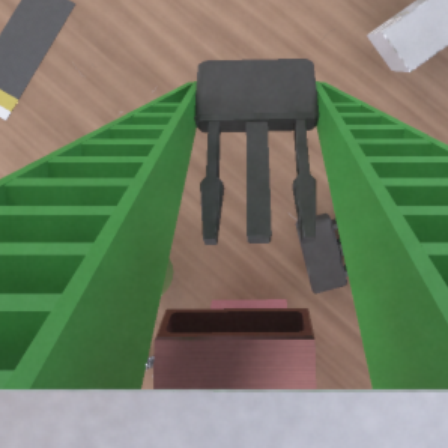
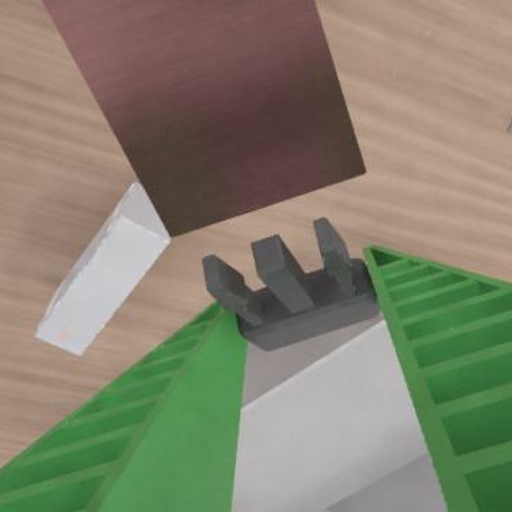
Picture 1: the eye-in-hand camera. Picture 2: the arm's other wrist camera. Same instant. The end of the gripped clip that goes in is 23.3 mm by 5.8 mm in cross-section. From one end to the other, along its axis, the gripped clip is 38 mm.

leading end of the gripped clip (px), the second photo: [267, 253]
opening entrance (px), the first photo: [235, 321]
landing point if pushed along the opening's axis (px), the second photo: [238, 188]
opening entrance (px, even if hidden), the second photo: [267, 190]
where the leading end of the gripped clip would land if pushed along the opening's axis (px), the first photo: [260, 311]
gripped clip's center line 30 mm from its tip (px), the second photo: [309, 306]
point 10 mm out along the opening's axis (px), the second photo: [290, 245]
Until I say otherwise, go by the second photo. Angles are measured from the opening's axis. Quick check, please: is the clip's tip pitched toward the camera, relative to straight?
Yes
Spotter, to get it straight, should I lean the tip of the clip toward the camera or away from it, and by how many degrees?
Away from the camera, 30°
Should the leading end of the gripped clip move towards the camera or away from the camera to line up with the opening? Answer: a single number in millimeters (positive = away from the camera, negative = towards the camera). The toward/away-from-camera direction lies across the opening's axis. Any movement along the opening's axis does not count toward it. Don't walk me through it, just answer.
-4.1
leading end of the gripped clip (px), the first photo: [259, 241]
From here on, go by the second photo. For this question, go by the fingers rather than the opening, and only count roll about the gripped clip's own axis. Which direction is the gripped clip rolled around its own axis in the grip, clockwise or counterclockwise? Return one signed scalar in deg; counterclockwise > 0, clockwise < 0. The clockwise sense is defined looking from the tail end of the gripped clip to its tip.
0
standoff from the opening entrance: 12.3 mm
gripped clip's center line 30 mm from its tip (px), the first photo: [256, 96]
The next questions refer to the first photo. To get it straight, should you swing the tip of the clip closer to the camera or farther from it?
farther
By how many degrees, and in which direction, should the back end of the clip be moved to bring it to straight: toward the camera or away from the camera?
31°, toward the camera
